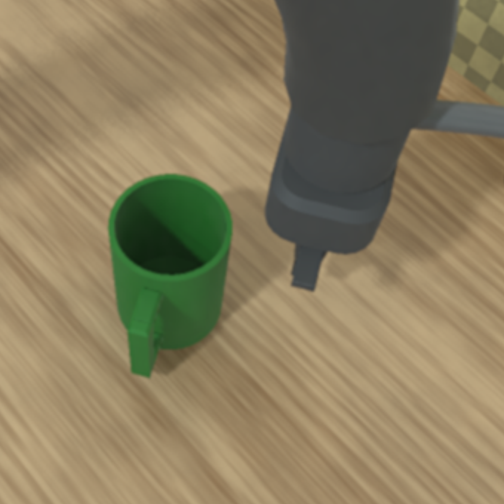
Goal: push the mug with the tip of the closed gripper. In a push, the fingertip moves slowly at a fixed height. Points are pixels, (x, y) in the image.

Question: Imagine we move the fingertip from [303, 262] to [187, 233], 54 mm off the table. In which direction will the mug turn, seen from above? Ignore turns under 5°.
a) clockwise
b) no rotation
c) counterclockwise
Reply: c
